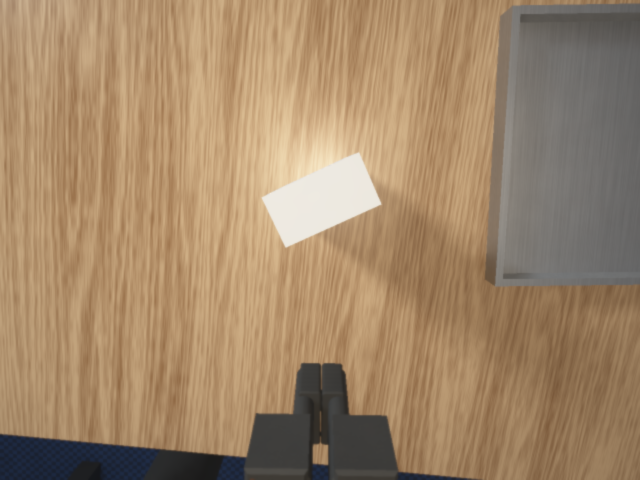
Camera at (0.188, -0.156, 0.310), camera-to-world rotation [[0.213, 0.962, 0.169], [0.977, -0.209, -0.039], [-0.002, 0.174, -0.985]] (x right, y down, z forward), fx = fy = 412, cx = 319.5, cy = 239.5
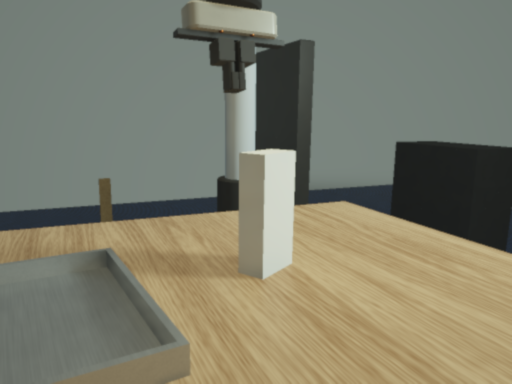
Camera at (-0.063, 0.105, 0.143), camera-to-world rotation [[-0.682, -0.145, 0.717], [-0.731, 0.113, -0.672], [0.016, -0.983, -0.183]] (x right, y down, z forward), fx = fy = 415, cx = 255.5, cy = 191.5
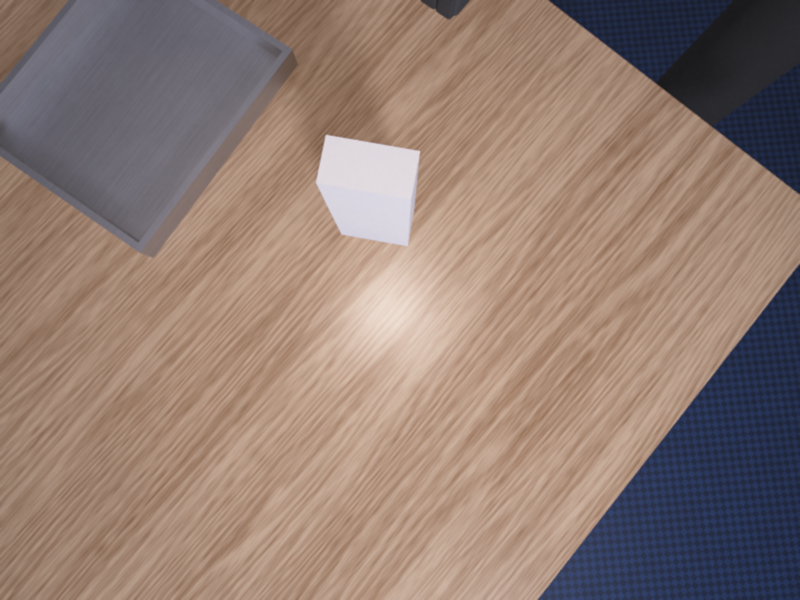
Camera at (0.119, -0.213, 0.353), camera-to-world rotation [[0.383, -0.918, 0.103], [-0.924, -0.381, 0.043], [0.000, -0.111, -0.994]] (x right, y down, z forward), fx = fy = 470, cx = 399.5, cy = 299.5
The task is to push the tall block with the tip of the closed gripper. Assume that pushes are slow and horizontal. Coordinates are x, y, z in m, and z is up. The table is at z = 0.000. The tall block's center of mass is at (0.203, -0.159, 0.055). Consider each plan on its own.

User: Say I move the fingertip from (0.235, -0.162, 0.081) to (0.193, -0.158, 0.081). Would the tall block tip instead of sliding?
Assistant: Yes

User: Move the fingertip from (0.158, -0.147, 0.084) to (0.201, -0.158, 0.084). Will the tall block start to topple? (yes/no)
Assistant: yes
